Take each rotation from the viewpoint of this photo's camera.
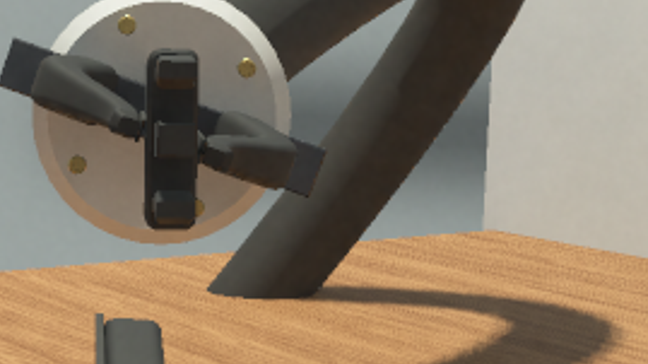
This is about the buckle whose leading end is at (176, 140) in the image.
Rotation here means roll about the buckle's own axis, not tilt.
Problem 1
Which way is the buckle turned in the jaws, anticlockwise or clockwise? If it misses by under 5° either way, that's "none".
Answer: Anticlockwise
